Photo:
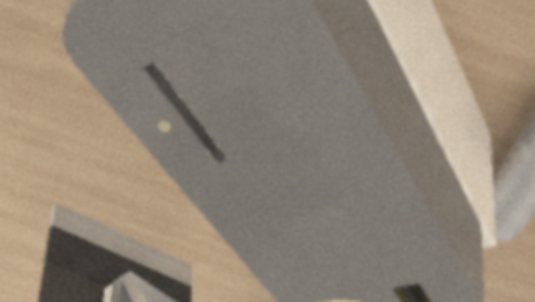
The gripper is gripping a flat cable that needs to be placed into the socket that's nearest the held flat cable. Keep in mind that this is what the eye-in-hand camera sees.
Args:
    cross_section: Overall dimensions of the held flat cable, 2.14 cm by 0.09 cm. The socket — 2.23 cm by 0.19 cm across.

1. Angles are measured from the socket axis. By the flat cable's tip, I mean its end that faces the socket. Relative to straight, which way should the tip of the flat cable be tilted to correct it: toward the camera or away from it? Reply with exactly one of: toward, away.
toward
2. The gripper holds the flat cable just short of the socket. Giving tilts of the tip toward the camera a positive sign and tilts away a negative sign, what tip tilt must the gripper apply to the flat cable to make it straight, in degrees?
+8°
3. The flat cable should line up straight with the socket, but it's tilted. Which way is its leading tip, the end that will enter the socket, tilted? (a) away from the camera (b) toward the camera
a
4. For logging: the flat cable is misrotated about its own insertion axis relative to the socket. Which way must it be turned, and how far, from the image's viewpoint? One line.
clockwise 26 degrees
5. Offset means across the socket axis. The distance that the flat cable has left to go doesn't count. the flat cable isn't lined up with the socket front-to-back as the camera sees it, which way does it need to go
back, away from the camera
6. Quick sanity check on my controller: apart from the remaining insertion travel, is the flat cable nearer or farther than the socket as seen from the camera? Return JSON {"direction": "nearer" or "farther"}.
{"direction": "nearer"}
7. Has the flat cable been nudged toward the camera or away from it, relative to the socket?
Toward it
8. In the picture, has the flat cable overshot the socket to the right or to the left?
It has overshot to the left.
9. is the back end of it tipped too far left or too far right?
right
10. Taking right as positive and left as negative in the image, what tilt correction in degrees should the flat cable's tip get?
6°
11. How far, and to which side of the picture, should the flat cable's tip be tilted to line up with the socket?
6° to the right
